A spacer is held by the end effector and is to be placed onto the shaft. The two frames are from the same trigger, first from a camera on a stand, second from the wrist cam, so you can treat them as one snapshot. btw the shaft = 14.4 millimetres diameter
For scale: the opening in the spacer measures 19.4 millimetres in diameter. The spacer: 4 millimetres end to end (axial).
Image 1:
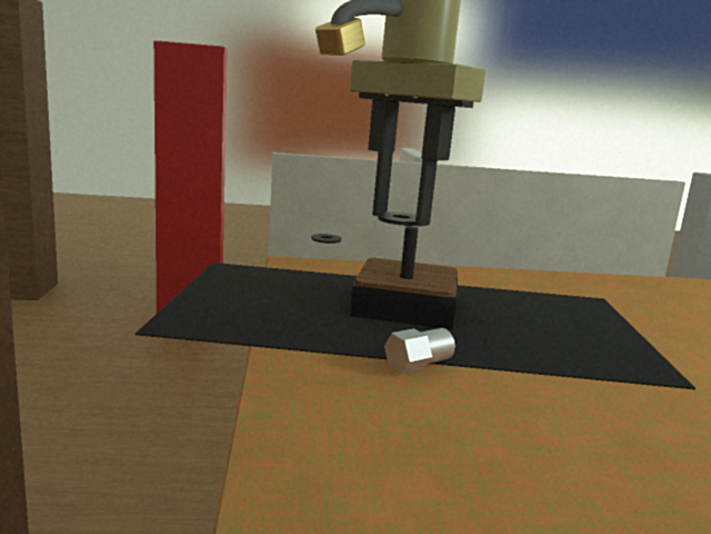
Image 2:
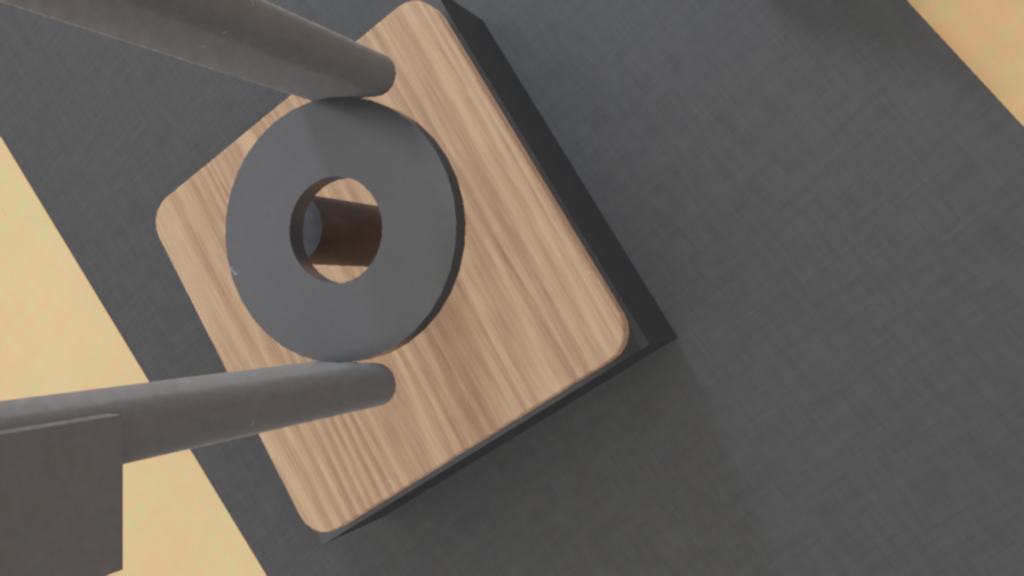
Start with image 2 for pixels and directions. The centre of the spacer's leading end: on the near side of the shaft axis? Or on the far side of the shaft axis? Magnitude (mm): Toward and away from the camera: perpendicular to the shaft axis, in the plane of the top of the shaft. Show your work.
Image 2: leading end at [347, 231], shaft at [291, 228]
Image 1: leading end at [400, 220], shaft at [411, 227]
Let g be the gap along the axis, d the offset away from image 2's camera, and s the offset downward in image 2
s ≈ -0.5 mm
In image 2 it looks -10.1 mm out along the axis: 0.56 g + 0.83 d = -10.1
In image 1 it looks 5.8 mm out along the axis: 0.98 g + 0.15 d + 0.13 s = 5.8
Solving: g = 8.8 mm, d = -18.1 mm
Final answer: near side, 18.1 mm
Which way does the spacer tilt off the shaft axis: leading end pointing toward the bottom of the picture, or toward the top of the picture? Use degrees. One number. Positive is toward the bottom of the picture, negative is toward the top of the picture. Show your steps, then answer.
Leading end at [347, 231]
10 mm back along its center line: [317, 227]
If it were straight, that would be at [317, 227]
The difference has a component of 0.0 px toward the bottom of the picture
At about 5.71 px/mm, that's 0.0 / 5.71 = 0.0 mm
Its back end leans asin(0.0 / 10) = 0° that way
Final answer: 0
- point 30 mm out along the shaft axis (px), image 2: [190, 217]
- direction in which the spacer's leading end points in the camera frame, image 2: [0.36, 0.00, 0.93]
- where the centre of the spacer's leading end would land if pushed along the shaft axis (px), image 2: [371, 233]
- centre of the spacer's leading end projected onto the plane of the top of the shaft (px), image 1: [400, 229]
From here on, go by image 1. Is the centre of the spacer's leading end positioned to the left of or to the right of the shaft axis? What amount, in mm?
left, 11.9 mm
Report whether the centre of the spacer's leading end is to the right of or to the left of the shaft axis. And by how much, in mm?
left, 11.9 mm
